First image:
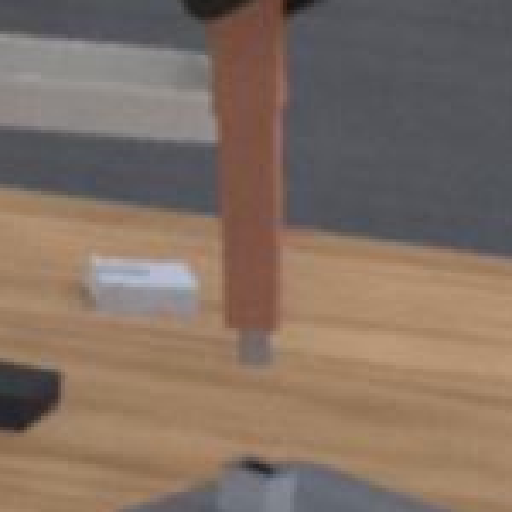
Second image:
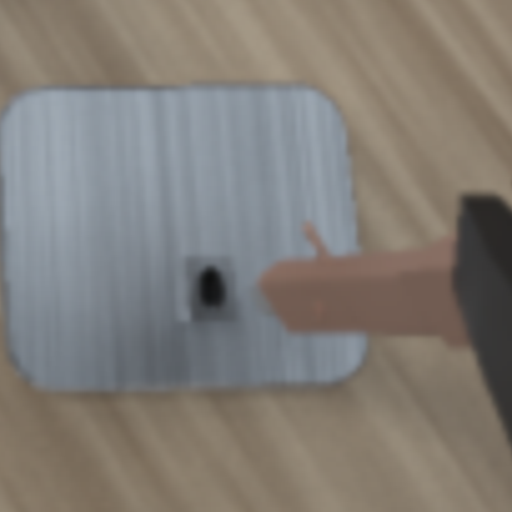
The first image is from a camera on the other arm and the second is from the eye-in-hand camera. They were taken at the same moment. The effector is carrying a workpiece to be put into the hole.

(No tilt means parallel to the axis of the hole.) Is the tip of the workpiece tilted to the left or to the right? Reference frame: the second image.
The tip is tilted to the left.
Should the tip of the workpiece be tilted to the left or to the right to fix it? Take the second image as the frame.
The tip should be tilted to the right.
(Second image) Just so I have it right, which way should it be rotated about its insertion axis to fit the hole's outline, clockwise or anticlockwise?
Clockwise
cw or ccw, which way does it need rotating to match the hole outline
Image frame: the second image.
cw
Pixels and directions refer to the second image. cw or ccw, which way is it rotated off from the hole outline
ccw
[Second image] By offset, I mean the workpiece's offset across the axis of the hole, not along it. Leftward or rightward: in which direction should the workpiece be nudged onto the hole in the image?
Leftward
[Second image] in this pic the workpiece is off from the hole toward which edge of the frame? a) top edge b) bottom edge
b
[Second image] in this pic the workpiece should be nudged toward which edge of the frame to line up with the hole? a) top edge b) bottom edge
a
